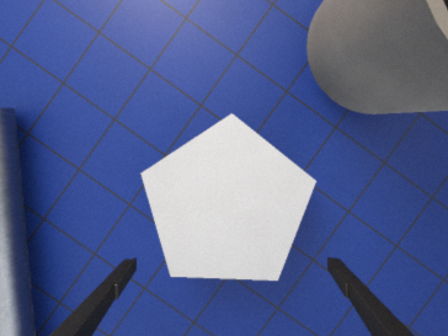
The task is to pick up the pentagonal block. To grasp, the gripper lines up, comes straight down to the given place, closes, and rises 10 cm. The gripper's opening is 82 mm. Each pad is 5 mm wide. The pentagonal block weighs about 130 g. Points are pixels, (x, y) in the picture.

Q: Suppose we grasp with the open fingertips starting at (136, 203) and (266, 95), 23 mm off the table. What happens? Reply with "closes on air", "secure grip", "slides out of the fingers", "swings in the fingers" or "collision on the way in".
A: secure grip
